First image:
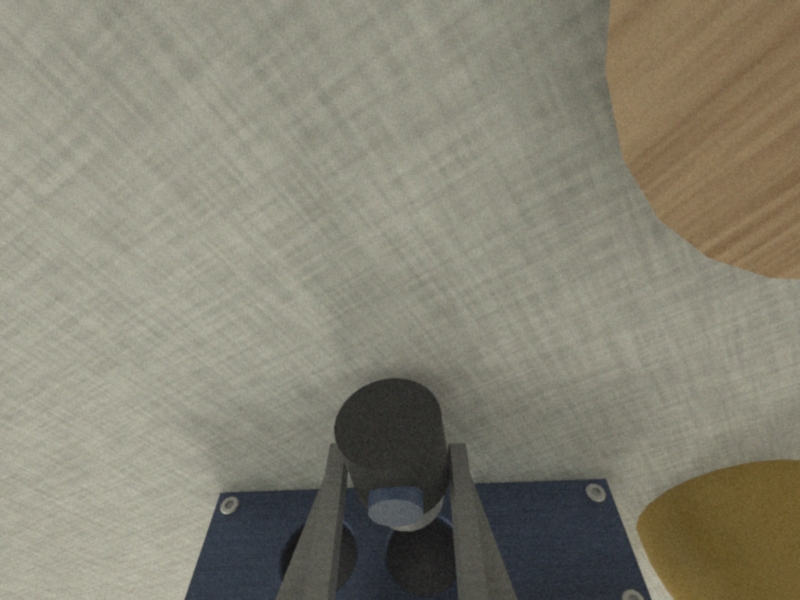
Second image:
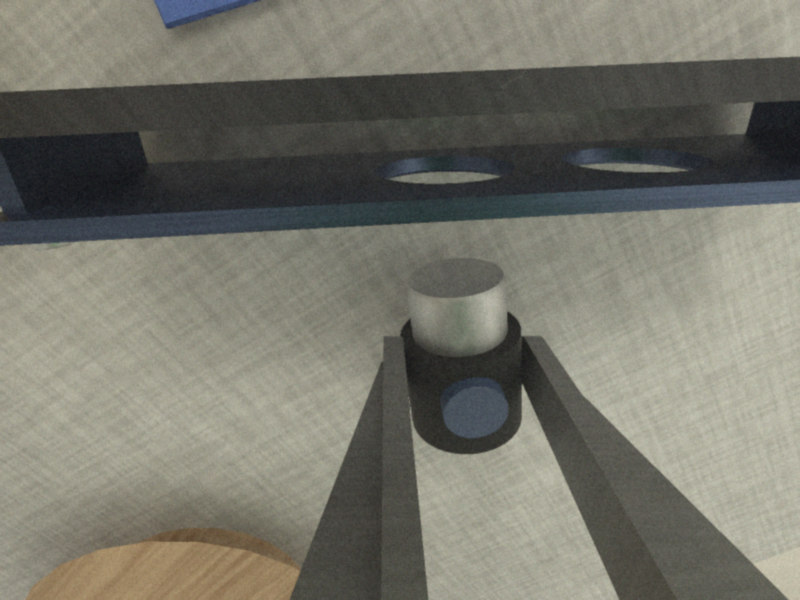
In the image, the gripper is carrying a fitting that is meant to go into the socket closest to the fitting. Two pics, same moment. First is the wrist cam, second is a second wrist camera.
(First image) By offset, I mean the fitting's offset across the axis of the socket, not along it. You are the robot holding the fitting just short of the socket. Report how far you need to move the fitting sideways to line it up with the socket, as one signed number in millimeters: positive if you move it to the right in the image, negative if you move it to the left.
+2.7 mm

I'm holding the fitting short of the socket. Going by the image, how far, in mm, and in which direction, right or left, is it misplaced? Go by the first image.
2.7 mm, left

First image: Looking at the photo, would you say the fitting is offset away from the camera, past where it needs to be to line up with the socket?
Yes

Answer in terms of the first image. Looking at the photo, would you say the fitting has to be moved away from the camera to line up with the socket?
No
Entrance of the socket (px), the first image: [423, 551]
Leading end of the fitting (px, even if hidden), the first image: [409, 496]
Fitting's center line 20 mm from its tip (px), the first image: [398, 458]
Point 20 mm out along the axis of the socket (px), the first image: [420, 519]
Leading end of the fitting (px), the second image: [455, 276]
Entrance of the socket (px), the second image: [443, 186]
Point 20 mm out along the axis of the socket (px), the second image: [443, 290]
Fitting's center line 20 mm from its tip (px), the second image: [461, 356]
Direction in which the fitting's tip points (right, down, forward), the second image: [-0.12, -0.89, -0.45]
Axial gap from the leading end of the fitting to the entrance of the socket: 20.1 mm
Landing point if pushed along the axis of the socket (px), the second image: [456, 177]
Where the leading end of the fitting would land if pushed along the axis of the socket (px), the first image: [412, 529]

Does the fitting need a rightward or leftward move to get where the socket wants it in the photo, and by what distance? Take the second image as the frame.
Leftward, 2.3 mm
